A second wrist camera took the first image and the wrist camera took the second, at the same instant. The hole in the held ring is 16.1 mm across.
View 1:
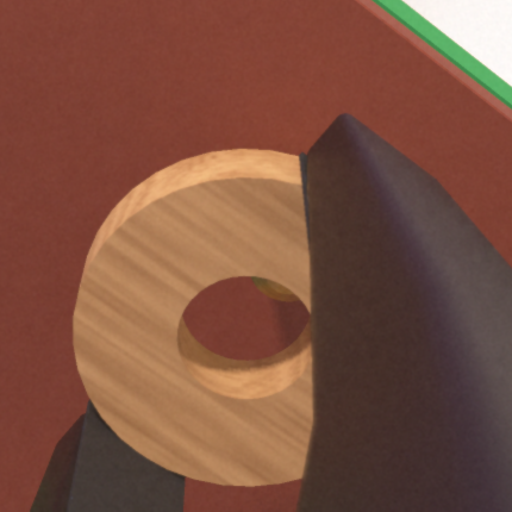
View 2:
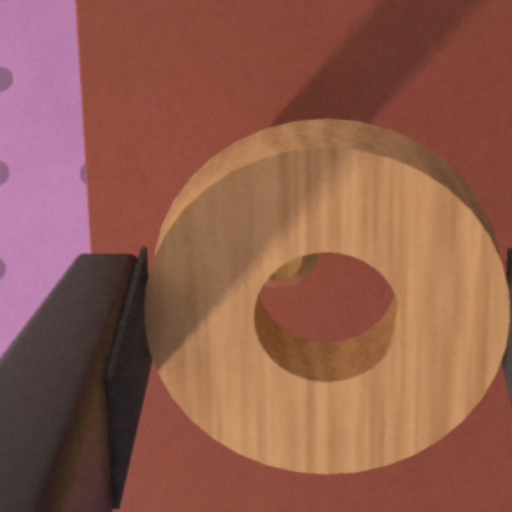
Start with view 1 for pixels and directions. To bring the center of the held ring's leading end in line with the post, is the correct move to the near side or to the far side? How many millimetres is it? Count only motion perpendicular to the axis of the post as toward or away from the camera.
3 mm to the near side
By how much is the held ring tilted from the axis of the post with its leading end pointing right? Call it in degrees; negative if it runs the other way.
0.0
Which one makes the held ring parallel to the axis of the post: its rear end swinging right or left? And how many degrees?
0.0°
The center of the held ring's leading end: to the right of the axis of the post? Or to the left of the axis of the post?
Left
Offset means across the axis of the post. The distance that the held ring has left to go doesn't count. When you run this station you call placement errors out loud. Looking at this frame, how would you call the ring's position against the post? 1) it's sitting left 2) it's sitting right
1
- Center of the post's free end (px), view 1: [289, 272]
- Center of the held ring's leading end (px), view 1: [245, 302]
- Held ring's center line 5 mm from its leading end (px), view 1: [246, 321]
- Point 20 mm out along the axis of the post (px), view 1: [295, 352]
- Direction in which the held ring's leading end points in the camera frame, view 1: [0.02, -0.36, 0.93]
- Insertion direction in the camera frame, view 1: [0.02, -0.36, 0.93]
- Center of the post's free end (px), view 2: [276, 257]
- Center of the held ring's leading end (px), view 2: [326, 280]
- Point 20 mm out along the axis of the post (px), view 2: [270, 340]
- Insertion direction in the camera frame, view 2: [0.02, -0.36, 0.93]
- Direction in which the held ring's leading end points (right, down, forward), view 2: [0.02, -0.36, 0.93]
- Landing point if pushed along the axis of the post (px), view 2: [326, 274]
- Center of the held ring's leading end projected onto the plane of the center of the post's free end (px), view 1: [245, 296]
